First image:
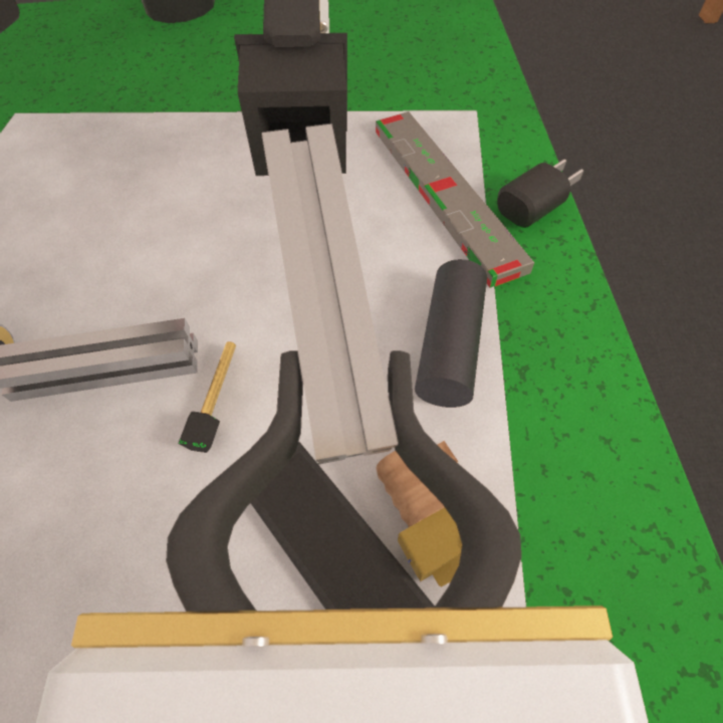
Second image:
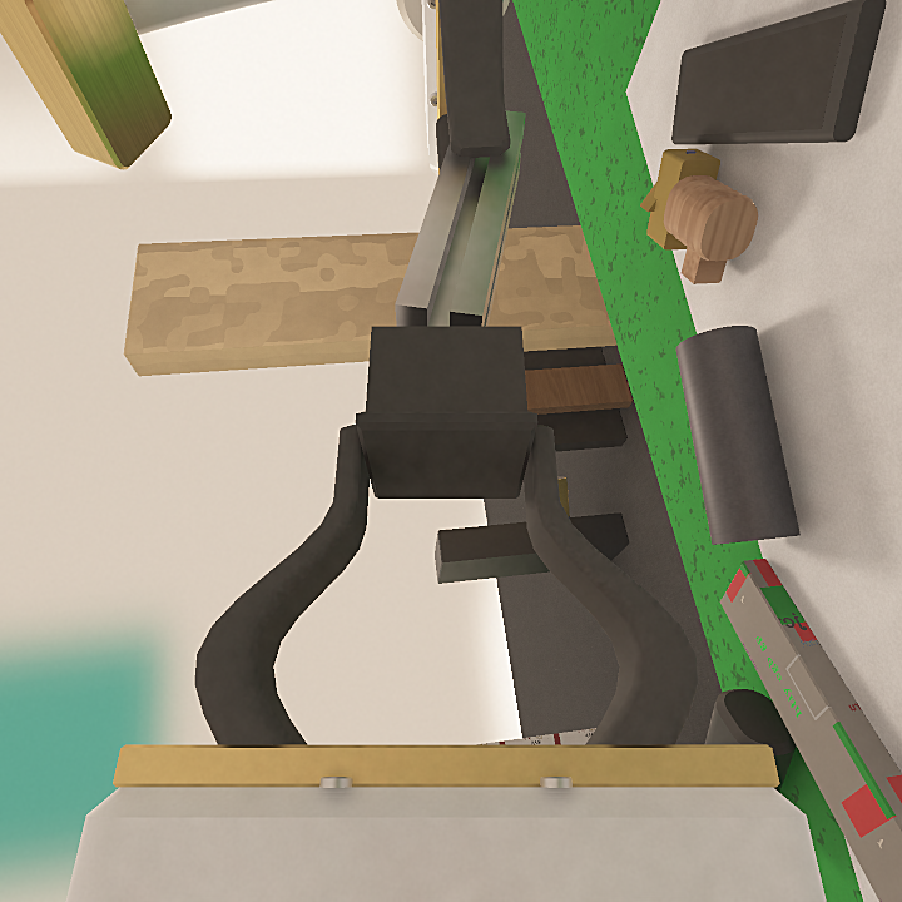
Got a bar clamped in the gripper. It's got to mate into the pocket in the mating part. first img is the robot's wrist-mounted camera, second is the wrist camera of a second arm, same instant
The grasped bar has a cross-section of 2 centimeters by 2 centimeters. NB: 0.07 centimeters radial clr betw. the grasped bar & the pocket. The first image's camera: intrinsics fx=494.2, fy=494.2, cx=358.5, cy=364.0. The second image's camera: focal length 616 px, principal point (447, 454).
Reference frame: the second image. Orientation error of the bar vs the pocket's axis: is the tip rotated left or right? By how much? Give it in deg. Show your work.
Tip at (438, 342)
50 mm back along its center line: (471, 218)
If it were straight, that would be at (439, 197)
The difference has a component of 31.7 px right
At about 3.58 px/mm, that's 31.7 / 3.58 = 8.9 mm
Its rear end leans asin(8.9 / 50) = 10° that way, so its tip points left
Answer: 10 degrees left
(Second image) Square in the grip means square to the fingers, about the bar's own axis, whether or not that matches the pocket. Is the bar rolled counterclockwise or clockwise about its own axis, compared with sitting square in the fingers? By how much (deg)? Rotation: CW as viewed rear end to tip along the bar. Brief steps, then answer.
Across its tip, its midline runs from (397, 336) to (480, 347)
Square in the fingers, that would run from (397, 336) to (480, 348)
So it's rolled about 1° clockwise
Answer: 1 degree clockwise
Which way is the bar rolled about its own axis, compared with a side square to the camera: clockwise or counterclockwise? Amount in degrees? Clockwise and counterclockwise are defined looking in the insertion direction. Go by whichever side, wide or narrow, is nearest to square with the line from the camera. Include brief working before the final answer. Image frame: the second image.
Across its tip, its midline runs from (397, 336) to (480, 347)
Square to the camera, that would run from (397, 331) to (479, 353)
So it's rolled about 11° clockwise
Answer: 11 degrees clockwise
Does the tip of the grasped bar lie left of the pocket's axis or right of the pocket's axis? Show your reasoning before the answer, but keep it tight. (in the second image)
Tip at (438, 342), pocket at (446, 370)
Gap along the axis ≈ 8.8 mm
Pushed straight in, it lands at (438, 372)
Its miss has a component of 8.5 px left
Scale that way ≈ 4.34 px/mm
Offset = 8.5 / 4.34 = 2.0 mm
Answer: Left
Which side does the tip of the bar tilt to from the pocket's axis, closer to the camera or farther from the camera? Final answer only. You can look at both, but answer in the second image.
Closer
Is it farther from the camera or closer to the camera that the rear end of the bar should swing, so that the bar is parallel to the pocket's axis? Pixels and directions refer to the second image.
Closer
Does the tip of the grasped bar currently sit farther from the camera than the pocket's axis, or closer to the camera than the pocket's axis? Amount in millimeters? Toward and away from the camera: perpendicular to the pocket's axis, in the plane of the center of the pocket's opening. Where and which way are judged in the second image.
0.8 mm farther
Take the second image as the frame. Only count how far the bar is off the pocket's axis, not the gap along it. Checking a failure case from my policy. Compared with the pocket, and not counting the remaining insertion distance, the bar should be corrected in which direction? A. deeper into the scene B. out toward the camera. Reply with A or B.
B
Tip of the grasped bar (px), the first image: (299, 152)
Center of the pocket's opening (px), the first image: (297, 136)
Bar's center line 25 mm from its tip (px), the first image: (312, 224)
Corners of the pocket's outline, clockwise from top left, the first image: (257, 107), (329, 105), (331, 162), (267, 164)
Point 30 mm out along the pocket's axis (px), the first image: (298, 210)
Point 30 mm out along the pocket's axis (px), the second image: (446, 273)
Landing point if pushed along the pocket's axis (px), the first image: (299, 131)
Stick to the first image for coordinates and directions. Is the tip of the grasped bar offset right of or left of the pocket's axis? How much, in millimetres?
0.7 mm right
